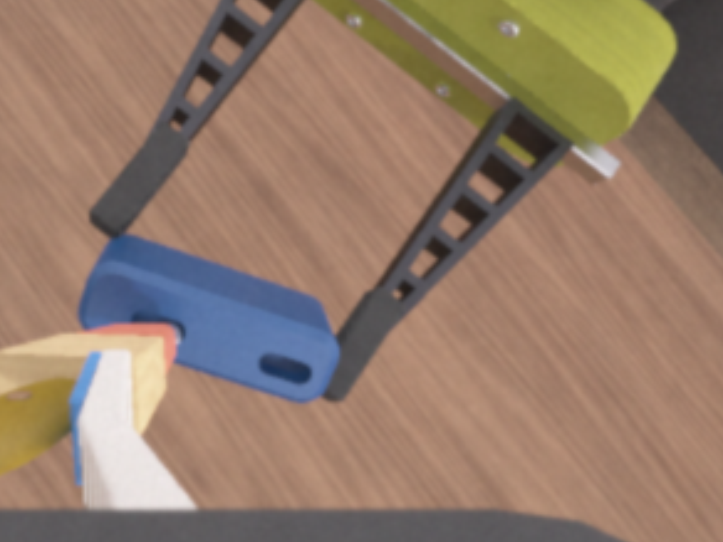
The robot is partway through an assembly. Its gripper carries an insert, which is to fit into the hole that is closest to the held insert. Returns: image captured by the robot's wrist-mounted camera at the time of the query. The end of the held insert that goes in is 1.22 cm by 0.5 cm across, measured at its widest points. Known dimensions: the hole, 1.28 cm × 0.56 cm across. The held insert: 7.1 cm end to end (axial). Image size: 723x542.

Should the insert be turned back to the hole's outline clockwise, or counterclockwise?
clockwise
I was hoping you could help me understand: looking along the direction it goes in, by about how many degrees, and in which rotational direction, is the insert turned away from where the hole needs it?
23° counterclockwise
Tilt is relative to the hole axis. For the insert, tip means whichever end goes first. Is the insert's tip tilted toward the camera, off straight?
No.
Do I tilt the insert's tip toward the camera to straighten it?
Yes.
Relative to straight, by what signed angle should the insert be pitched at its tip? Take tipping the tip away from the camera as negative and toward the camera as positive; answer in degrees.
+2°
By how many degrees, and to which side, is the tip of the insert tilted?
18° to the right
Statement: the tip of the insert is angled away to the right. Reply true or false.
true
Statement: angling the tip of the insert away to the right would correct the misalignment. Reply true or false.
false
